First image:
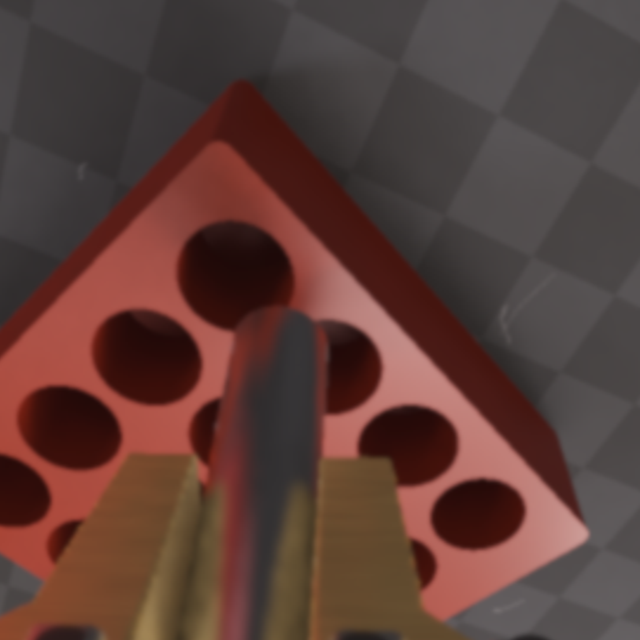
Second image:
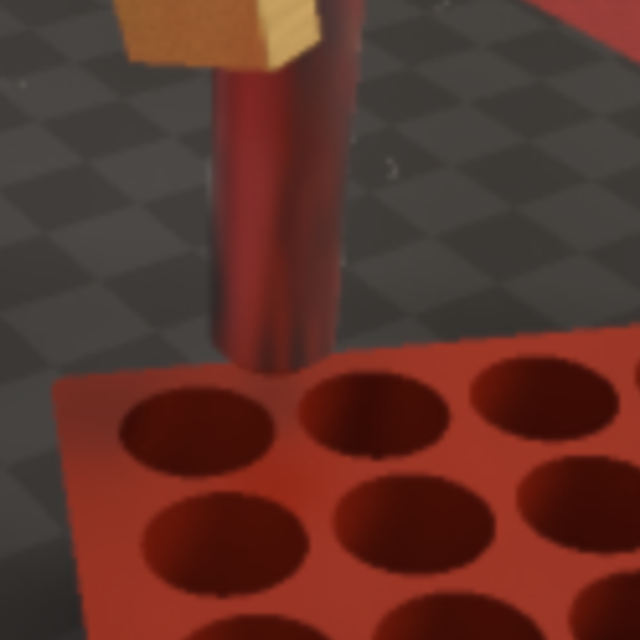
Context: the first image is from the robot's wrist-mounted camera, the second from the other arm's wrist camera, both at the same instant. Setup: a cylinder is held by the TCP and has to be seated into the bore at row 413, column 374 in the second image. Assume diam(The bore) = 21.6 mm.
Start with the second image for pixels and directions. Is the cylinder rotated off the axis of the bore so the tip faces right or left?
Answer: Left
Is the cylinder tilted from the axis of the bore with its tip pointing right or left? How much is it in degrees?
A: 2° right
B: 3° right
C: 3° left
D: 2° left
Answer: C
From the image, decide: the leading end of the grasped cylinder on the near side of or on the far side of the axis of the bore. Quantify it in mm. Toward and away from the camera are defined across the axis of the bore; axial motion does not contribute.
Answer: 1.0 mm to the near side
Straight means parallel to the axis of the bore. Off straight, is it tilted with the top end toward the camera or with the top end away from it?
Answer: Top toward
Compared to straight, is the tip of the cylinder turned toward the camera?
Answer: No
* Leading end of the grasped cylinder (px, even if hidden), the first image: x=280, y=342
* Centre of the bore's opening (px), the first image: x=328, y=369
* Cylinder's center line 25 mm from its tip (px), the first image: x=270, y=431
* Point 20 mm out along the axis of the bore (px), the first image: x=325, y=427
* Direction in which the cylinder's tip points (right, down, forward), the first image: [0.02, -0.72, 0.70]
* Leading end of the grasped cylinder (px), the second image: x=271, y=347
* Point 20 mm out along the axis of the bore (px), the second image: x=379, y=280
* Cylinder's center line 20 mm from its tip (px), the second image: x=278, y=205
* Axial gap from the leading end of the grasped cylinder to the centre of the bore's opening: 10.6 mm
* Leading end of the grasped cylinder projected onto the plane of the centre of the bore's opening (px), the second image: x=273, y=415
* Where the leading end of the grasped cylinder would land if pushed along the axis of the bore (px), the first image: x=284, y=314
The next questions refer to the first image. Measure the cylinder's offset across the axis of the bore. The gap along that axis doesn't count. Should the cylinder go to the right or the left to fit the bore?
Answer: It should go to the right.
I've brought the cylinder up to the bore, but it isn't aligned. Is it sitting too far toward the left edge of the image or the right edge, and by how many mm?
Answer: The left edge, 9.2 mm
